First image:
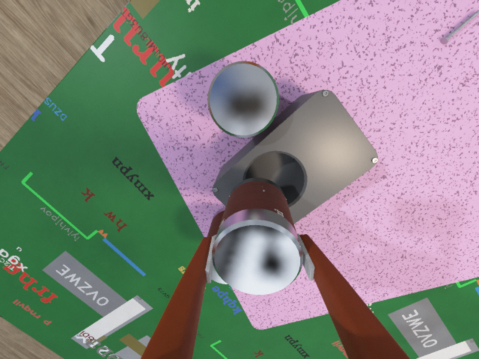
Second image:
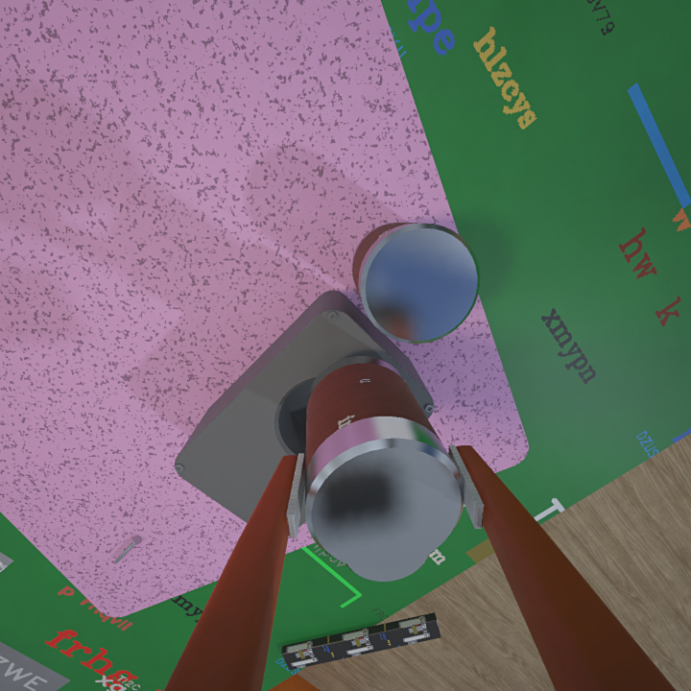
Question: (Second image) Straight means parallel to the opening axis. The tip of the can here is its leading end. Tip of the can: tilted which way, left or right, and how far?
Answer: 3° to the left
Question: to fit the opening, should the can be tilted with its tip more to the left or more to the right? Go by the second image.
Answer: right
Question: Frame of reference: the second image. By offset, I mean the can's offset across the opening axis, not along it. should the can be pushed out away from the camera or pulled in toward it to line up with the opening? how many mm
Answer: pushed out away from the camera, 17.4 mm
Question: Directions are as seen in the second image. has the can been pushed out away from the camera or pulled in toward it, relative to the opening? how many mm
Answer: pulled in toward the camera, 17.4 mm
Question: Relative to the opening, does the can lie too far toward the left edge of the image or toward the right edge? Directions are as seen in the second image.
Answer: It lies too far toward the right edge.
